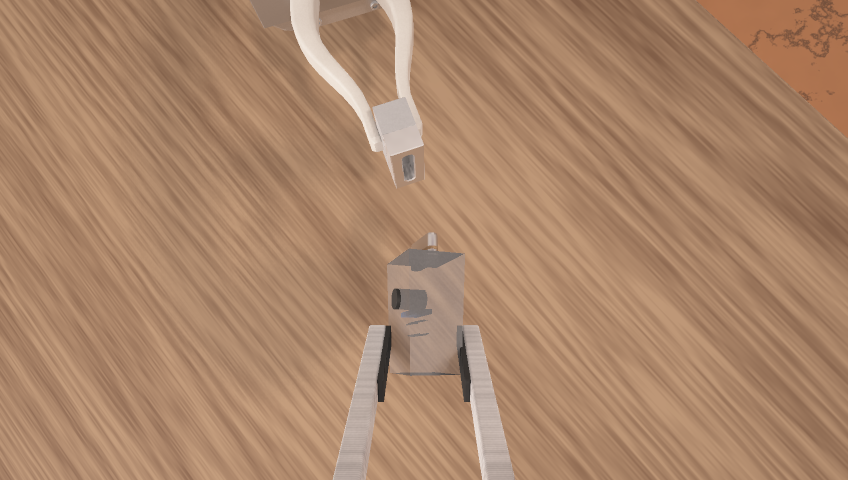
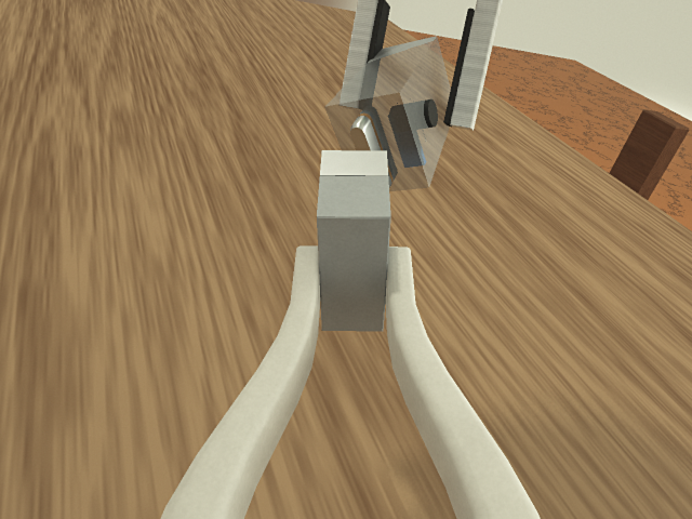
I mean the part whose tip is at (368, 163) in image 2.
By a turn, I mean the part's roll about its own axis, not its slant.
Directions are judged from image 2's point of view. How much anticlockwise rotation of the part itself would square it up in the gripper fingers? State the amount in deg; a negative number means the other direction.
-20
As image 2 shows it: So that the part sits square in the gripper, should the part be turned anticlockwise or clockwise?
clockwise
